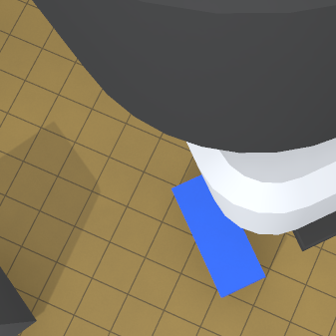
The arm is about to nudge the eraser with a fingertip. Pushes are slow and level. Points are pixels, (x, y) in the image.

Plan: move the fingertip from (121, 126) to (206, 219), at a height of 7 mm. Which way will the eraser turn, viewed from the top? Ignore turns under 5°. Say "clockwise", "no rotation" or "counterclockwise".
no rotation
